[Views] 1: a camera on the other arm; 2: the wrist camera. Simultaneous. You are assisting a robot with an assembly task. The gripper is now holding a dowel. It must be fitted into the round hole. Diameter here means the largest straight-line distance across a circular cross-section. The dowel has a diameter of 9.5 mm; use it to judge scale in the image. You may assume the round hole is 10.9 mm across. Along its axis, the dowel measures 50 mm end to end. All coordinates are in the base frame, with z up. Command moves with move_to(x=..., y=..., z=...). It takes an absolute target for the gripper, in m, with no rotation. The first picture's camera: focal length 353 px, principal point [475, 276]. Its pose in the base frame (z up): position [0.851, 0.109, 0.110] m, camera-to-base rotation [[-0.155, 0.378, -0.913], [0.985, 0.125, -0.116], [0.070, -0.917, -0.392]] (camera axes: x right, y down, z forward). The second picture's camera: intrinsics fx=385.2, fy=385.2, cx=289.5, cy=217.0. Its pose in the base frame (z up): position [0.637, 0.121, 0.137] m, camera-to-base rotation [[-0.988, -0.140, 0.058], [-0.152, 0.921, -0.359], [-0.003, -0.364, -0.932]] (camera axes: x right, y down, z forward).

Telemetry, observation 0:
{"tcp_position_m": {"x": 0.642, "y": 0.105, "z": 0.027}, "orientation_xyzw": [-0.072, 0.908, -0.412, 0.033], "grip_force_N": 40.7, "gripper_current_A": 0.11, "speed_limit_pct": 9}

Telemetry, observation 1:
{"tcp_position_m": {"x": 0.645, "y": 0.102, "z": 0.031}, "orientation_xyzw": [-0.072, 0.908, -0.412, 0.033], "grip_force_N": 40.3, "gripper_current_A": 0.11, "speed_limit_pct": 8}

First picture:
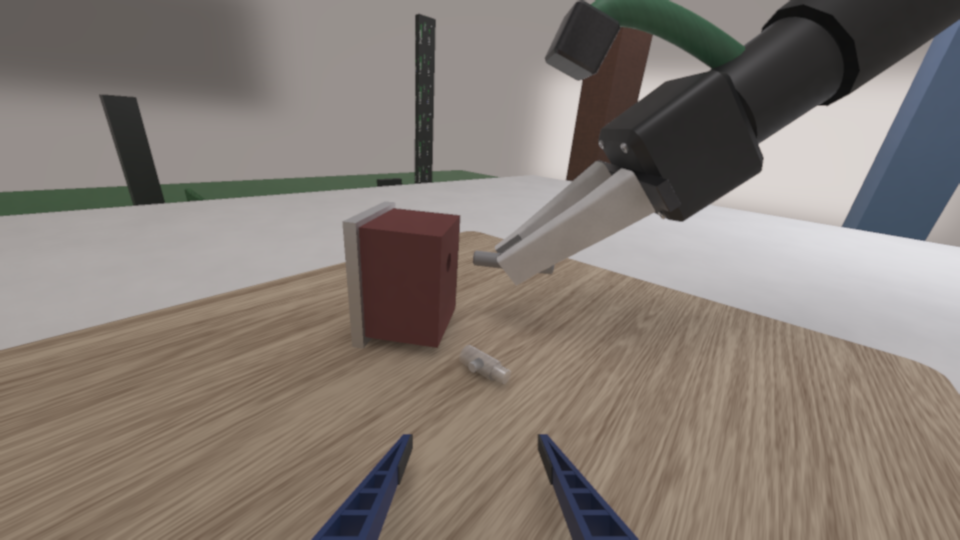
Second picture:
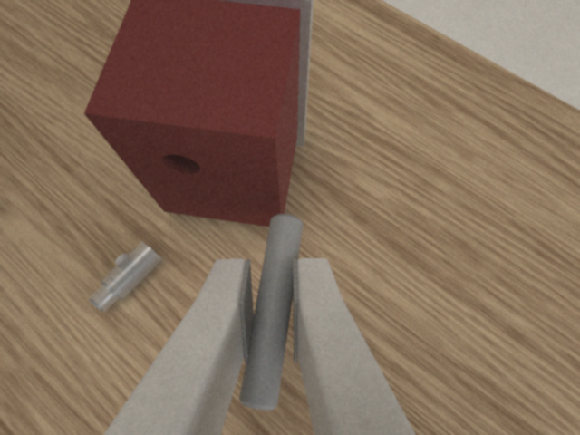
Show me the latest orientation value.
[-0.072, 0.908, -0.412, 0.033]

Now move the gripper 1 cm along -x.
move_to(x=0.635, y=0.102, z=0.031)

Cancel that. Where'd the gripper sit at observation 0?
{"x": 0.642, "y": 0.105, "z": 0.027}
